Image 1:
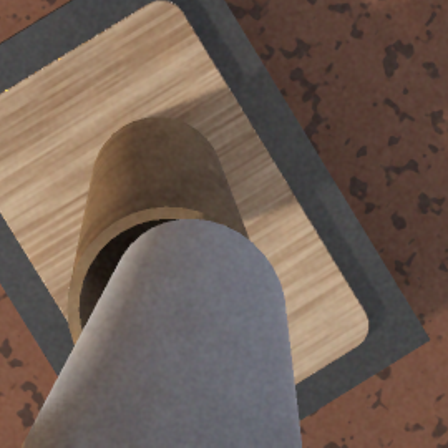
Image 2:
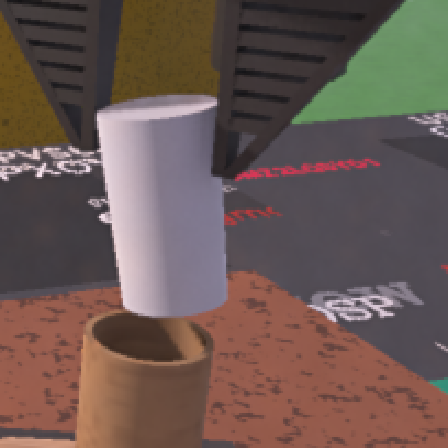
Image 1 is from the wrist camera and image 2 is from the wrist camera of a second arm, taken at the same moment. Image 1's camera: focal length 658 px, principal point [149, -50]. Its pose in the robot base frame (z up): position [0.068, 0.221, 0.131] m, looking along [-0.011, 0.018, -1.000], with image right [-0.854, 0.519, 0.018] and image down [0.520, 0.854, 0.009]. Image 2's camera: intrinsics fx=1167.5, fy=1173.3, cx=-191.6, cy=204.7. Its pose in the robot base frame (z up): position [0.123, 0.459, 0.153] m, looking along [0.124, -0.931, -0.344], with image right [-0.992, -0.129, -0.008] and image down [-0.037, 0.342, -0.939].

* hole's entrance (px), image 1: [167, 306]
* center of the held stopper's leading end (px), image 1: [196, 306]
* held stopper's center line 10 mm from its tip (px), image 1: [185, 367]
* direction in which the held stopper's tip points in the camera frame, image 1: [0.17, -0.02, 0.98]
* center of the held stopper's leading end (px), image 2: [174, 298]
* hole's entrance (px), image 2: [148, 335]
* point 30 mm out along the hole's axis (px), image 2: [164, 181]
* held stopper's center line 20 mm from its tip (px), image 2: [164, 193]
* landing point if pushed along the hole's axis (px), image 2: [170, 332]
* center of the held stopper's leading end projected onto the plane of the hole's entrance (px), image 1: [191, 273]
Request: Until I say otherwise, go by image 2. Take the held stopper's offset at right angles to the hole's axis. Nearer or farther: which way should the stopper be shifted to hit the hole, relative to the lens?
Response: Nearer
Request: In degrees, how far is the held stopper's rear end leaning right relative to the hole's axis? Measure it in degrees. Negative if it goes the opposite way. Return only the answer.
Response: -11
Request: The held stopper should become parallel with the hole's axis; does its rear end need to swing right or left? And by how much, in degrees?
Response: 11° right
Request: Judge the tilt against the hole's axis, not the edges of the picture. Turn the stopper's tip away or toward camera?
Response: away
